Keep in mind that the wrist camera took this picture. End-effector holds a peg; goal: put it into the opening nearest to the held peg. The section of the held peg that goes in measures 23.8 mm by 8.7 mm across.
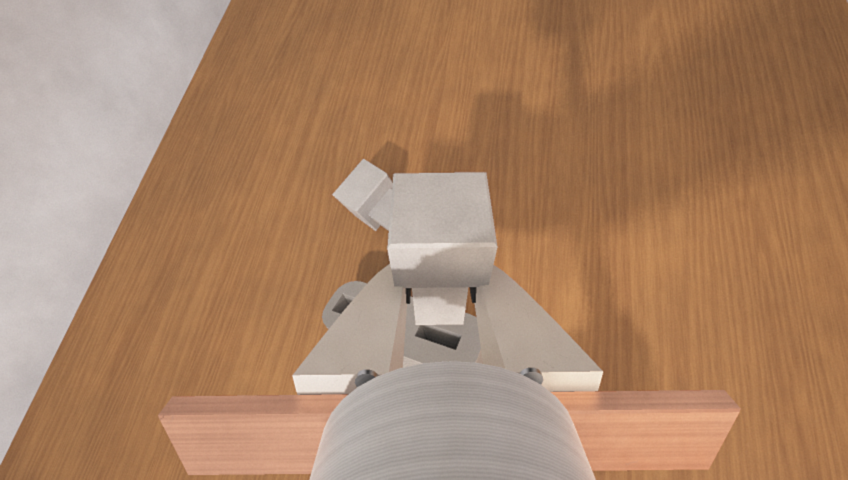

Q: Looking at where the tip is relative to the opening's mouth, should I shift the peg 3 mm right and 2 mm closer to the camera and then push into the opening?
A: Not yet. That move goes the wrong way. Swing the peg's back end 7 degrees left and 6 degrees farther from the camera, pivoting on its tip. Twist it 24 degrees clockwise, as seen from its back end. Move the peg 3 mm left and 2 mm closer to the camera. Then push it straight in.
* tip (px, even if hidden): (439, 317)
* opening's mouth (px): (438, 335)
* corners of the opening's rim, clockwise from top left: (421, 321), (462, 335), (455, 350), (414, 336)
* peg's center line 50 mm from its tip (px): (440, 262)
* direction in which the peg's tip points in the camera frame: [0.01, 0.61, 0.79]
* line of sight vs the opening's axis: 28 degrees
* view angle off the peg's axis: 26 degrees
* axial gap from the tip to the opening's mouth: 14 mm
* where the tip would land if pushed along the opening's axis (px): (442, 330)
